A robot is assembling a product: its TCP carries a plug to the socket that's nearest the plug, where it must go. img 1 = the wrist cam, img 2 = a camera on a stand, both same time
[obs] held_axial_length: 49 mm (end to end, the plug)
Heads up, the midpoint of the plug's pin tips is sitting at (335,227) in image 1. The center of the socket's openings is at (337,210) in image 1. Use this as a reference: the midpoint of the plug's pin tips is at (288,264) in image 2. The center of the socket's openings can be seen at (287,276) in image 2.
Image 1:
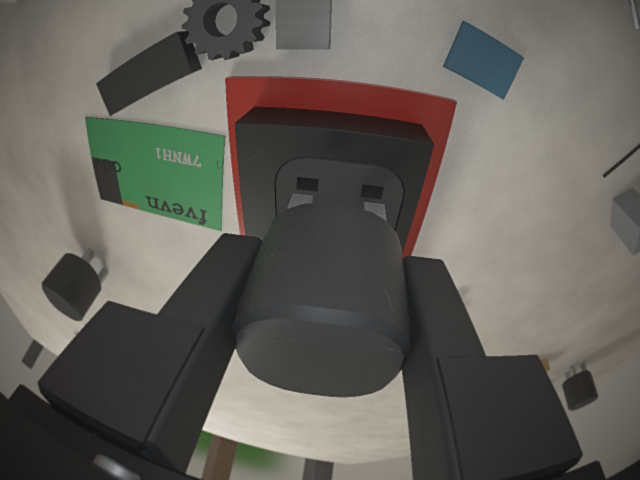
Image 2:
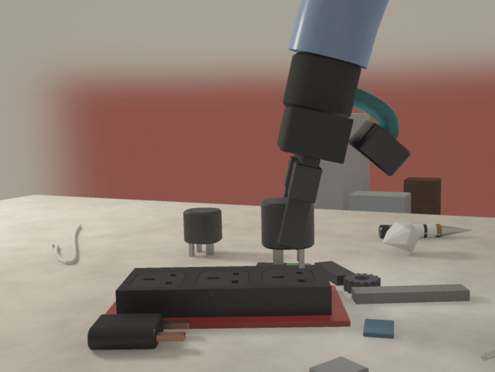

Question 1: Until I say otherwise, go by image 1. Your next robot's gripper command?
It's lined up and straight, so slide it straight in.
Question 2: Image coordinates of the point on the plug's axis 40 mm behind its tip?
(322,332)
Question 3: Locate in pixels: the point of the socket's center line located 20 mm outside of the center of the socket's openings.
(332,248)
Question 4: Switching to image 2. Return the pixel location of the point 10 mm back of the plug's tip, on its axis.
(287,251)
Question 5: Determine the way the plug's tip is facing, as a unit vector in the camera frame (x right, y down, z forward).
[0.02, 0.99, 0.11]
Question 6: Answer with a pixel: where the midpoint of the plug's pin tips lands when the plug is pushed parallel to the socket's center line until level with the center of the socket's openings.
(288,276)
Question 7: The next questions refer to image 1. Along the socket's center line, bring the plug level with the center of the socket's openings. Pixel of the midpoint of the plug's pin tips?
(337,210)
